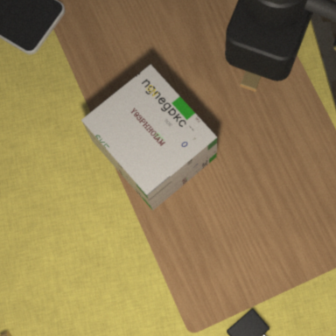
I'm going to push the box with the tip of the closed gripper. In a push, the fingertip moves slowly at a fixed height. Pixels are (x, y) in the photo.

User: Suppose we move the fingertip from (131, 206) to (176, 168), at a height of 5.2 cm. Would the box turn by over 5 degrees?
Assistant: Yes.
